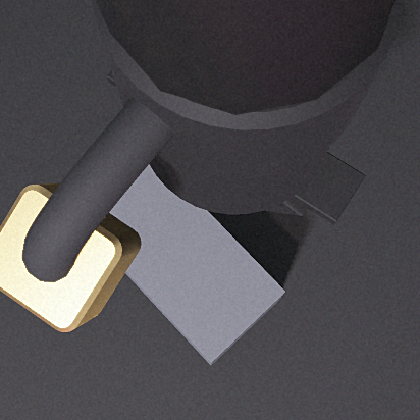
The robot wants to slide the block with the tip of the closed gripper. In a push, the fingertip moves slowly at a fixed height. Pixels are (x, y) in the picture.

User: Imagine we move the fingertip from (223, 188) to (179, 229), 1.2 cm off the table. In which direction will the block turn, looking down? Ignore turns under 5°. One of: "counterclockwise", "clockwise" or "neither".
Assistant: counterclockwise
